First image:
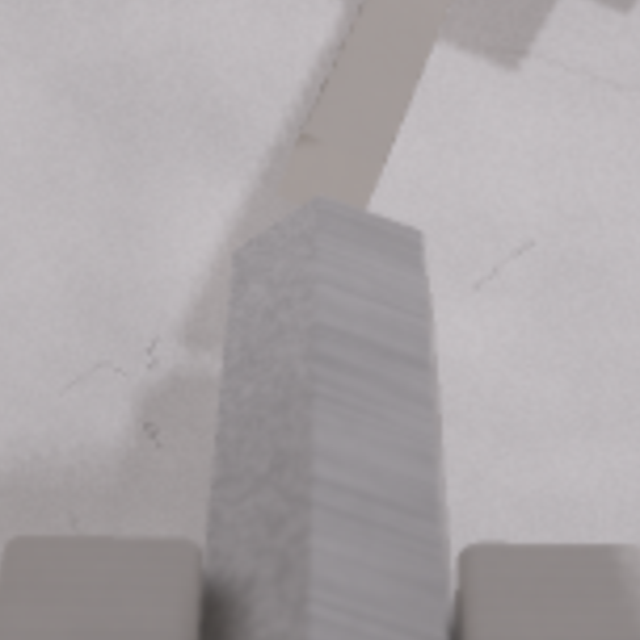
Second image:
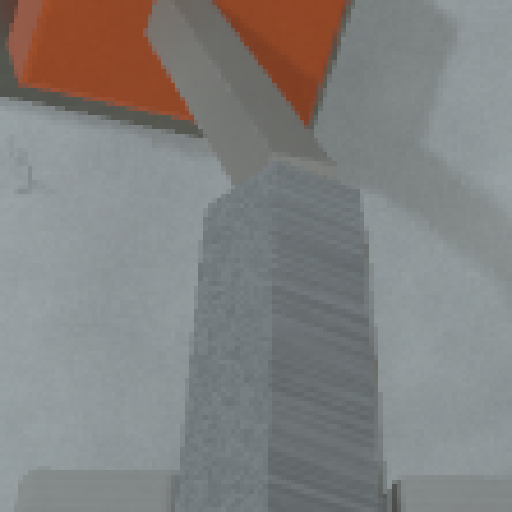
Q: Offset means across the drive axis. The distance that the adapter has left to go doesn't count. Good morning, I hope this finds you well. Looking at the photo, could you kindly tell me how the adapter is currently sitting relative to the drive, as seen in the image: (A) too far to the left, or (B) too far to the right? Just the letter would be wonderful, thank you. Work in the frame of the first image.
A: B

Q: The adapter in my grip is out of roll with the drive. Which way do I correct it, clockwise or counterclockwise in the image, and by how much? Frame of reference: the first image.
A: Counterclockwise, by 4°.

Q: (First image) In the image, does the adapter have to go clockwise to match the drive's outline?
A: No.

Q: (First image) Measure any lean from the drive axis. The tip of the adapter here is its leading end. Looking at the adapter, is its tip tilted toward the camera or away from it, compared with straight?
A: away

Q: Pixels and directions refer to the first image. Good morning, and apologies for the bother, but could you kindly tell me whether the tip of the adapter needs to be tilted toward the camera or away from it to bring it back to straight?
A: Toward

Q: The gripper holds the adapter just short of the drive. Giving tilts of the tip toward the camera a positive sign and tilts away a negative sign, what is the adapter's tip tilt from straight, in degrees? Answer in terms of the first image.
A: -12°

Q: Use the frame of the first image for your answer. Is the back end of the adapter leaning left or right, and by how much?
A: Right, 12°
